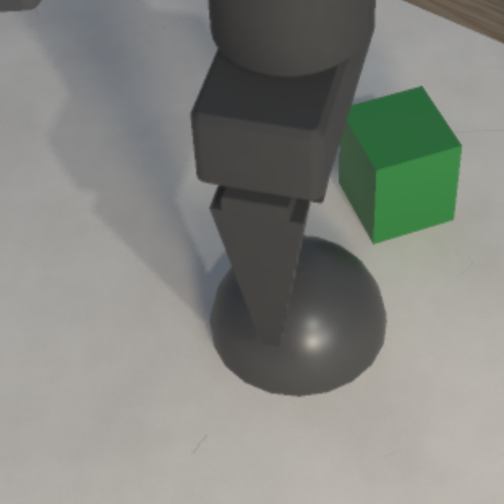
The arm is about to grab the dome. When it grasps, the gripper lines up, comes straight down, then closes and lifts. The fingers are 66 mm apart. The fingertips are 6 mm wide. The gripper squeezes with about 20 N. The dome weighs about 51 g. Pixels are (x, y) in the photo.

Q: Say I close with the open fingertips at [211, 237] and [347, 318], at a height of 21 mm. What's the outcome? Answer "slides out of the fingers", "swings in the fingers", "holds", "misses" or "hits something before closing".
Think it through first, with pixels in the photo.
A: Way in: a finger hits the dome at [348, 310].
Answer: hits something before closing
